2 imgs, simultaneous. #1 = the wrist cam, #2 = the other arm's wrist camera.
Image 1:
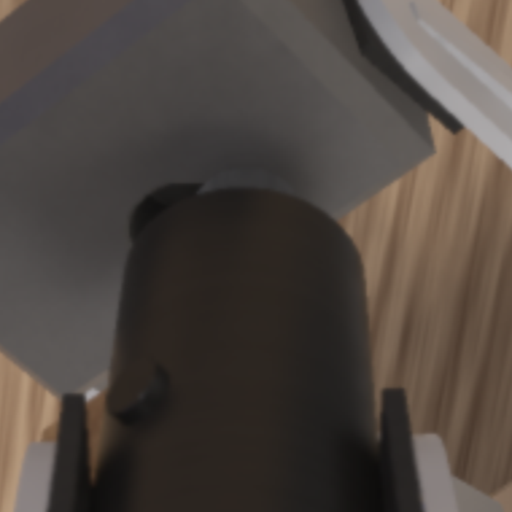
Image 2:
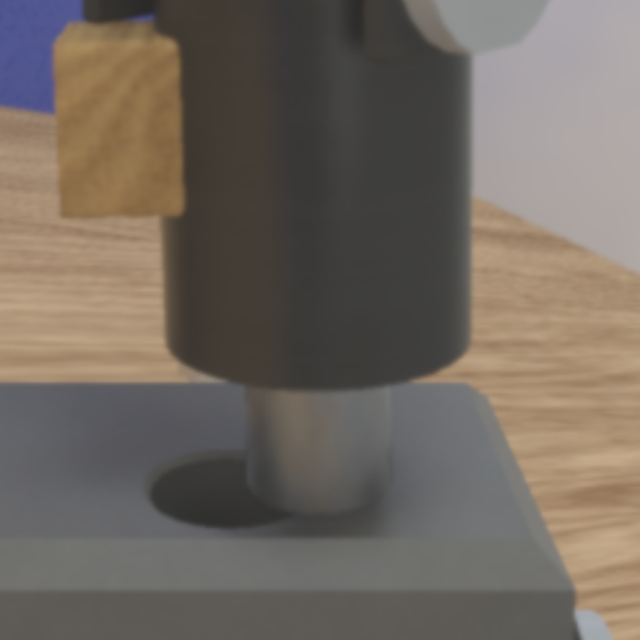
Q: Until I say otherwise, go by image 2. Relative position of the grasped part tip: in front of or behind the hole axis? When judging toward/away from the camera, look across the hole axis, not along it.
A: In front
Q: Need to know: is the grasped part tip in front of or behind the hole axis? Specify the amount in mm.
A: In front, 0.8 mm
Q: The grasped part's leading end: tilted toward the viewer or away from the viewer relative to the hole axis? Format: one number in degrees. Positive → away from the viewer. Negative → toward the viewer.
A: -1
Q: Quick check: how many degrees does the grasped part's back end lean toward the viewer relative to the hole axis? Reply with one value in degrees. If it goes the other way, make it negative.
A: -1
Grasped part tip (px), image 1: (247, 209)
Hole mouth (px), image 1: (187, 233)
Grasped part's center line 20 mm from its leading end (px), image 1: (242, 351)
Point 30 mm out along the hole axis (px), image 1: (180, 465)
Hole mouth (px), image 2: (227, 486)
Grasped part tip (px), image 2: (318, 484)
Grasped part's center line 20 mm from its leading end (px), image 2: (315, 219)
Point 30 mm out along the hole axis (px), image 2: (228, 90)
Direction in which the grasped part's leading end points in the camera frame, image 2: [0.03, 0.98, 0.17]
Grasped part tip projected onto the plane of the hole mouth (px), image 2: (318, 494)
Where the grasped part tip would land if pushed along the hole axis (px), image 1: (246, 204)
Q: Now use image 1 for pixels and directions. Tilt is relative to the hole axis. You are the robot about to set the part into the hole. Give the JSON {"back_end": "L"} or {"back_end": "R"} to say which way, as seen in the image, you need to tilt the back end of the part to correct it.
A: {"back_end": "R"}
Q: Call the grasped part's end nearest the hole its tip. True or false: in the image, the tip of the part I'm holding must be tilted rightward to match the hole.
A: False
